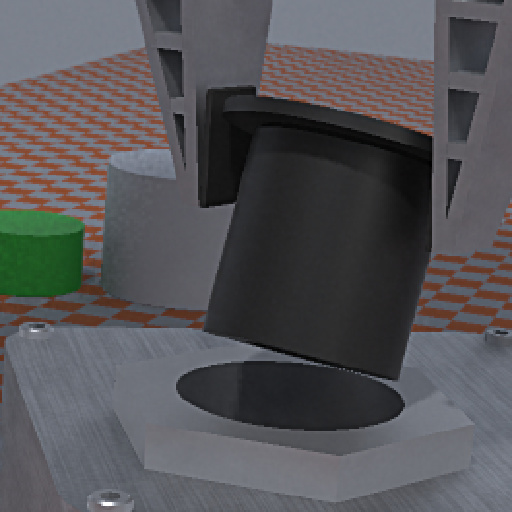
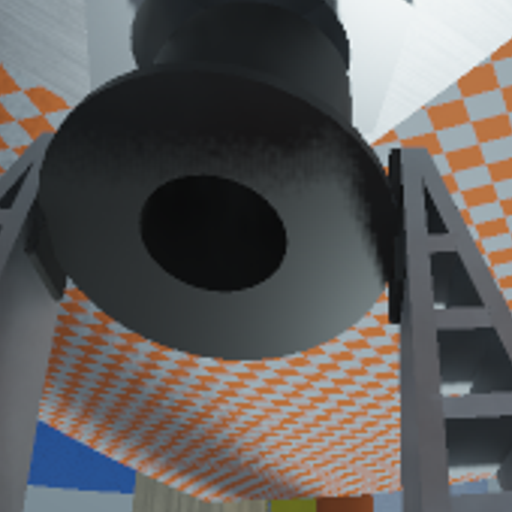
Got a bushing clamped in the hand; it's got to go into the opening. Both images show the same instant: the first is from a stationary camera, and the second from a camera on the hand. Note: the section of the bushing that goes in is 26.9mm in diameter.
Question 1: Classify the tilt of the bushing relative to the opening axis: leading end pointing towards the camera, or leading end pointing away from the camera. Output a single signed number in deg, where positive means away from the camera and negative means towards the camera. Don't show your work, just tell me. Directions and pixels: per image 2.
19.2
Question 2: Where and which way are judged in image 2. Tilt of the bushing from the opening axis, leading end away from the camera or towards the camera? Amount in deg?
Away, 19.2°
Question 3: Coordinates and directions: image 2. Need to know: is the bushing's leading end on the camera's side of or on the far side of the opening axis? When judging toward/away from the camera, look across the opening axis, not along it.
Far side
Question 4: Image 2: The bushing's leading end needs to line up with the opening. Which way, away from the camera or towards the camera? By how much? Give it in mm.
Towards, 1 mm
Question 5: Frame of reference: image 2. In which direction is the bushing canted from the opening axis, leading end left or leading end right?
Right
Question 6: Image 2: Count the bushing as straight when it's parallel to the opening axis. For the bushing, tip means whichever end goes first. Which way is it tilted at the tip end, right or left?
right
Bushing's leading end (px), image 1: (299, 355)
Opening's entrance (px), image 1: (290, 393)
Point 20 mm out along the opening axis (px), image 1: (302, 249)
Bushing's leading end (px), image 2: (251, 95)
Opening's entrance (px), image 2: (239, 55)
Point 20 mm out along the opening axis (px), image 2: (223, 170)
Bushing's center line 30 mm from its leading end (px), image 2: (213, 234)
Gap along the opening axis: 6 mm
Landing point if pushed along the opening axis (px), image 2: (254, 63)
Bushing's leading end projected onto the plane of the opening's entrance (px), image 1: (295, 399)
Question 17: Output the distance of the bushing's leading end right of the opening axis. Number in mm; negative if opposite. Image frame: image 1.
1
